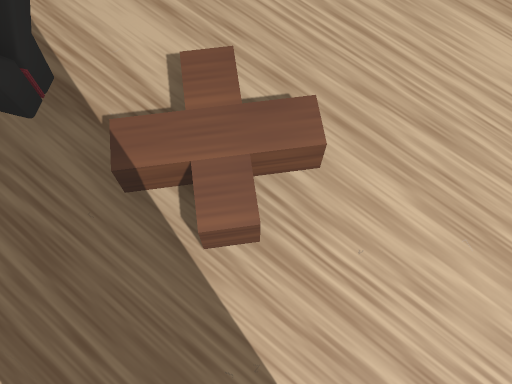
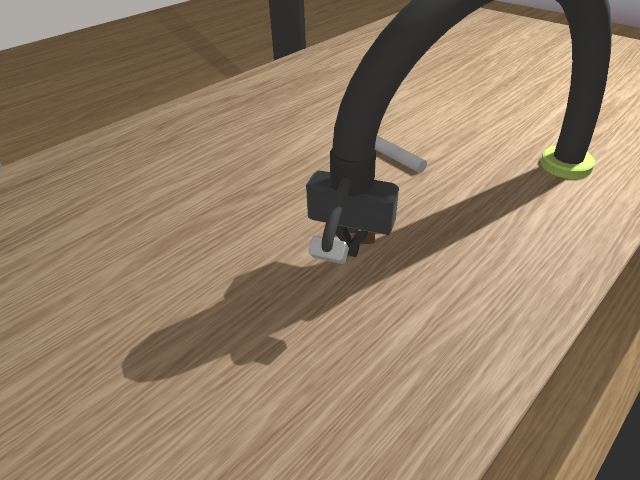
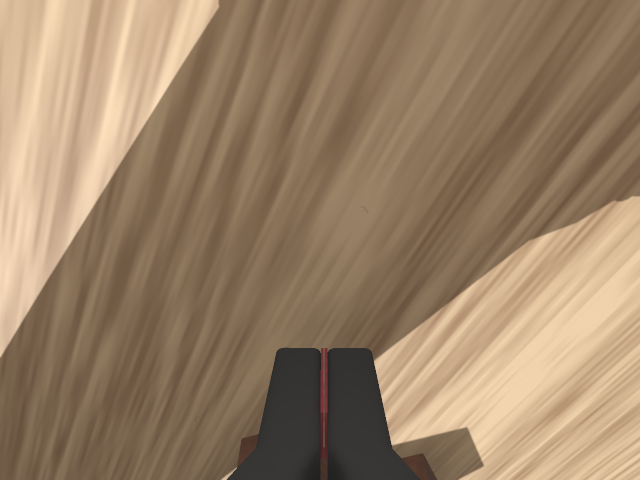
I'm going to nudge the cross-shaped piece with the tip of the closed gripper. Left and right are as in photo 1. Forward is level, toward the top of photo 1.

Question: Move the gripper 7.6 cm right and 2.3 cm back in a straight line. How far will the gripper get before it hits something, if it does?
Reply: About 3.1 cm
